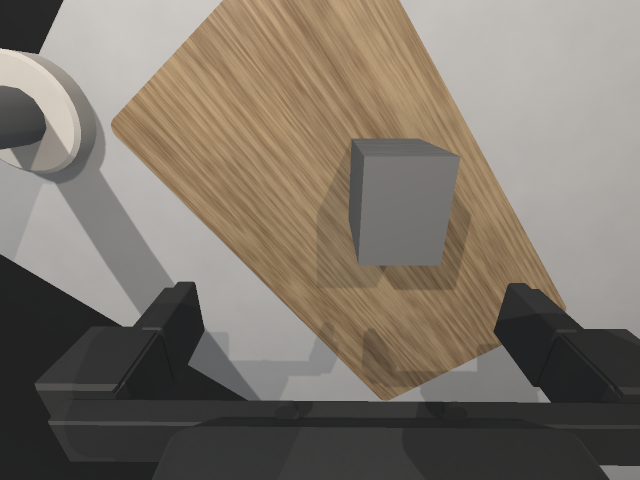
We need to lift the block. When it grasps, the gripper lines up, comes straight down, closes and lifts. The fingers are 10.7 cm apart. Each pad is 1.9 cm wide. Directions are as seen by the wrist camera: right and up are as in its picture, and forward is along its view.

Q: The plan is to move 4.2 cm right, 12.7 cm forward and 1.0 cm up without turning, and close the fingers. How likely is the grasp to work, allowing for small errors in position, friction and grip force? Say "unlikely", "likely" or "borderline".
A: borderline

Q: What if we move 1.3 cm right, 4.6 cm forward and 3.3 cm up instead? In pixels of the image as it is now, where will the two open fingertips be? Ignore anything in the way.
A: (261, 222) and (472, 223)

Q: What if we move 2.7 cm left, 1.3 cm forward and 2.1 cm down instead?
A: (145, 351) and (413, 353)

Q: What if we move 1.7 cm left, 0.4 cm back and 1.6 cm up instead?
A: (147, 264) and (457, 265)

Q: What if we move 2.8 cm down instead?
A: (200, 384) and (499, 386)
